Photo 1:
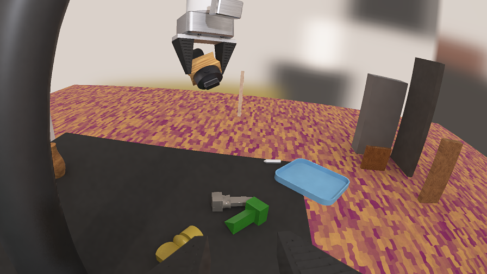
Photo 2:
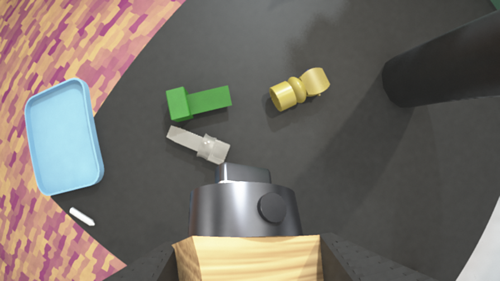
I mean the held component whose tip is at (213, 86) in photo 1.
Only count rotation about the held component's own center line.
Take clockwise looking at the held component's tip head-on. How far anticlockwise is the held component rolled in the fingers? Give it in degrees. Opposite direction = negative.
30
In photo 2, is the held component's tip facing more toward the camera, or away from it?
Away
